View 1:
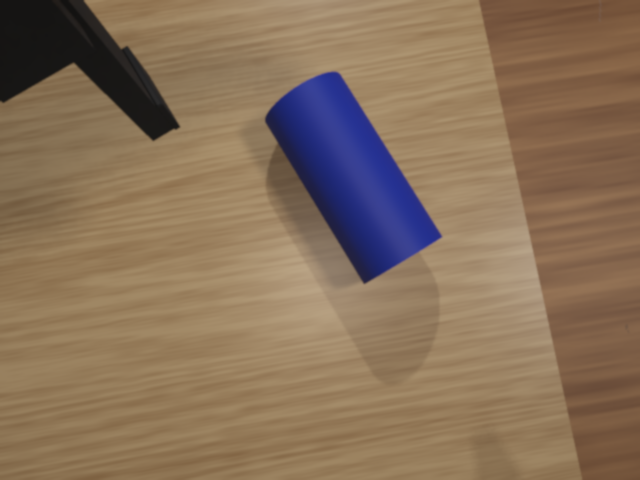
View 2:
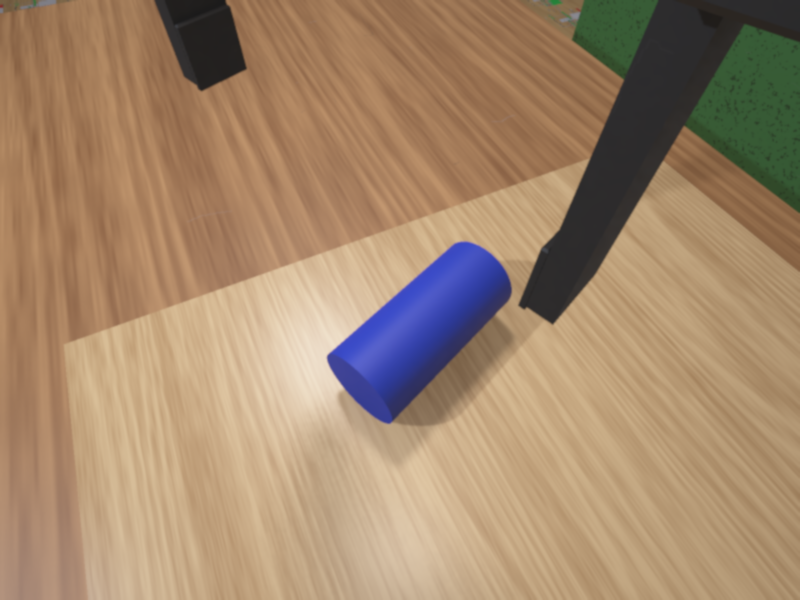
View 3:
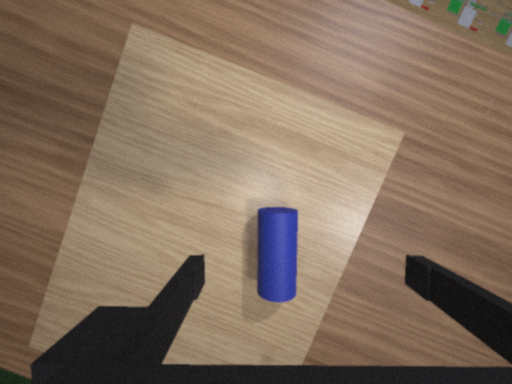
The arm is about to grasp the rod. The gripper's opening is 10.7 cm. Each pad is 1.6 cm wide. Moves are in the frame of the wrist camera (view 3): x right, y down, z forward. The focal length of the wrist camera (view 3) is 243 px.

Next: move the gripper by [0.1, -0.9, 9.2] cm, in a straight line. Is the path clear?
Yes

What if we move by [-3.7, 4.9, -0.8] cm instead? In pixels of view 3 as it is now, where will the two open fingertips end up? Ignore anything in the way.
[127, 369] and [339, 371]

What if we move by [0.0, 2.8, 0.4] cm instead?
[206, 317] and [400, 318]

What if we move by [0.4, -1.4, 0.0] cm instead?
[211, 242] and [411, 242]
